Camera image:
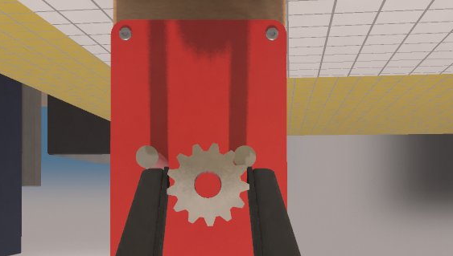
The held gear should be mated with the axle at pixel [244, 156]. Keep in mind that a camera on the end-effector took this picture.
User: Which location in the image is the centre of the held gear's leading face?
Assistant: (207, 185)
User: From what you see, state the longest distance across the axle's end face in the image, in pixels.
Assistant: 23 px
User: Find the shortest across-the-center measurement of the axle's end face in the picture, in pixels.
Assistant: 22 px
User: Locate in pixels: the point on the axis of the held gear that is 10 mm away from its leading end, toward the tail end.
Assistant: (207, 184)
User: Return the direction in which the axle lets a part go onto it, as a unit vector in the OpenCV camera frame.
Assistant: [0.00, 0.02, 1.00]
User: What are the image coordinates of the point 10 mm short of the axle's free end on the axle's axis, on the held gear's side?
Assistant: (246, 154)
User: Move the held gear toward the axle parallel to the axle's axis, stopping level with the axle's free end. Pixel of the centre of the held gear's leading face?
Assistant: (207, 185)
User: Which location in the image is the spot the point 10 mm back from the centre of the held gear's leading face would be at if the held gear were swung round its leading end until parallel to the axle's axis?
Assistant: (207, 184)
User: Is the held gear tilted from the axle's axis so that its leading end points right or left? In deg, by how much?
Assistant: 0 degrees
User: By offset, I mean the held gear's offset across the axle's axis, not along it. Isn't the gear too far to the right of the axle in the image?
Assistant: No
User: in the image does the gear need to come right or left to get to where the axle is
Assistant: right
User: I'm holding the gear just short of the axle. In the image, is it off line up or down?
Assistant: down
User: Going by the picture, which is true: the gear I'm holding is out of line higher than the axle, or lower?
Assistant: lower
